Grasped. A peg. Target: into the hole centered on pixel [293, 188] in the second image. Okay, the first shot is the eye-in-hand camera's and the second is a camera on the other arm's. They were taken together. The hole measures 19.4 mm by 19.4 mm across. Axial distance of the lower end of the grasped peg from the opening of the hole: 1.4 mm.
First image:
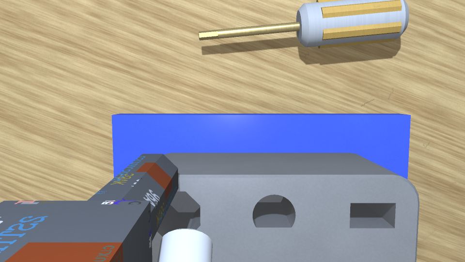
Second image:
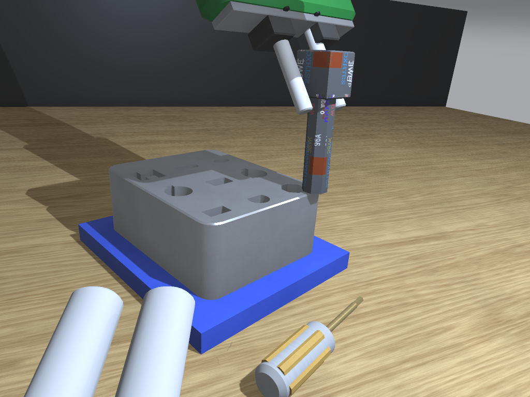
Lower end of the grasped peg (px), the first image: (153, 178)
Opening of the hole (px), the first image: (175, 215)
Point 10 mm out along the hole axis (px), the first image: (171, 224)
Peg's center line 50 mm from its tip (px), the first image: (114, 227)
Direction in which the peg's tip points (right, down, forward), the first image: [0.00, -0.15, 0.99]
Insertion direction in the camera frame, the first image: [0.00, -0.11, 0.99]
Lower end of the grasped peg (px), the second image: (314, 190)
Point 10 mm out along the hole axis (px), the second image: (294, 176)
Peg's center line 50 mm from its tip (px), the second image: (319, 126)
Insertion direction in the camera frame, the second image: [-0.07, 0.93, 0.36]
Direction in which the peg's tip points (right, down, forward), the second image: [-0.04, 0.94, 0.34]
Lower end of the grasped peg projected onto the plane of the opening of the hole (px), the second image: (314, 191)
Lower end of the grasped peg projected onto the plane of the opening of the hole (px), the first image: (154, 177)
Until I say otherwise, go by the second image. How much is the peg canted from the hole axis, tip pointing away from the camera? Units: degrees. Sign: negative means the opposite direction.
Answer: -1
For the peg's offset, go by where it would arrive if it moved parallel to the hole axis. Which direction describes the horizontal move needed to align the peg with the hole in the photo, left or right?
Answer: Left
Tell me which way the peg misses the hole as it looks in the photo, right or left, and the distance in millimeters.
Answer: Right, 16.9 millimeters
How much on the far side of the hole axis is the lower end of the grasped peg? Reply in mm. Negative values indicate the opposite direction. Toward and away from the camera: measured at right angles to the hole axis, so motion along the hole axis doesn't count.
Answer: -3.1
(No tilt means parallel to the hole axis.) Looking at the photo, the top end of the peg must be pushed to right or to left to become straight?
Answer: right
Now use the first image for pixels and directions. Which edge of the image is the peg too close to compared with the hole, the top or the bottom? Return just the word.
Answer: top
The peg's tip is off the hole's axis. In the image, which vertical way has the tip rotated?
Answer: Up
